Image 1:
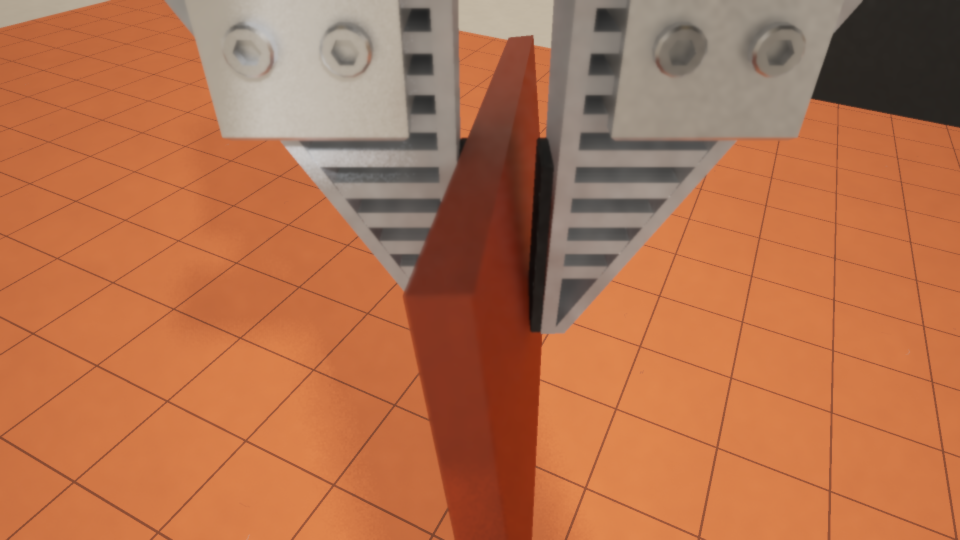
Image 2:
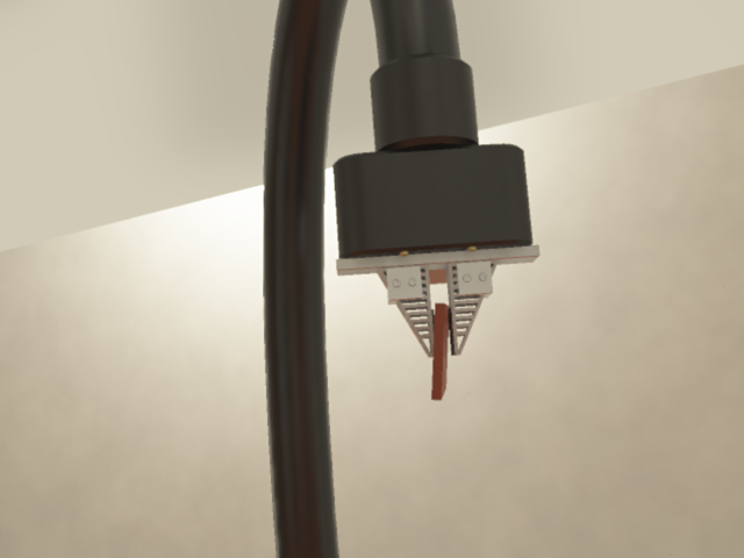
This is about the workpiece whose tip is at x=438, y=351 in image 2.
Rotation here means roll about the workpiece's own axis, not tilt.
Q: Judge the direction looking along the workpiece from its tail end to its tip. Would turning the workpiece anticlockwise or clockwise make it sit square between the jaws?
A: clockwise

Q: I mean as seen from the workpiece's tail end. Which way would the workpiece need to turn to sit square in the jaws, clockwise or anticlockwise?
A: clockwise

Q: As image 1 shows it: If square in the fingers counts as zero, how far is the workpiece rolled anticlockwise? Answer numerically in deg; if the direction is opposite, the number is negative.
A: +7

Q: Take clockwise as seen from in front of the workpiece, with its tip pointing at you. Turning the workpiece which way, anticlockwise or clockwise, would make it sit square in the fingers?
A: anticlockwise
